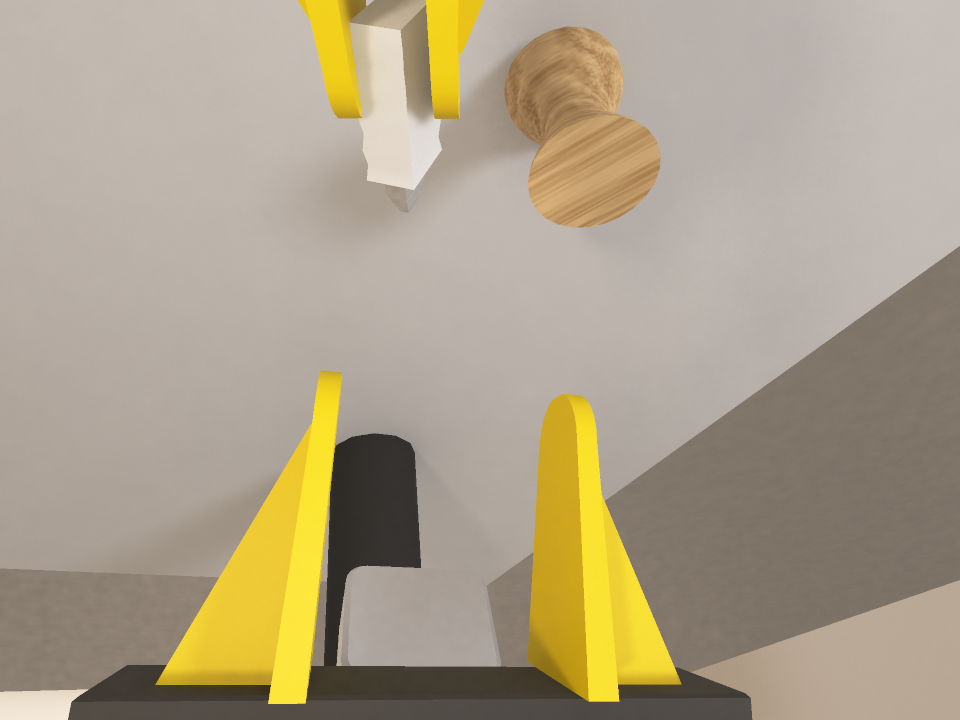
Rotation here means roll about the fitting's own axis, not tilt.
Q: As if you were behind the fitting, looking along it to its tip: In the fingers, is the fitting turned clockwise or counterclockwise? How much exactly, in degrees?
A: Clockwise, 19 deg

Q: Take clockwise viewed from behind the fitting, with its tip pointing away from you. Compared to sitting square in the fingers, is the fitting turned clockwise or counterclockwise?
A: Clockwise

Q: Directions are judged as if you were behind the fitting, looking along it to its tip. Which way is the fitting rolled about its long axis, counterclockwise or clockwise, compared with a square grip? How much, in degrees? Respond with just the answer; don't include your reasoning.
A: Clockwise, 19 deg
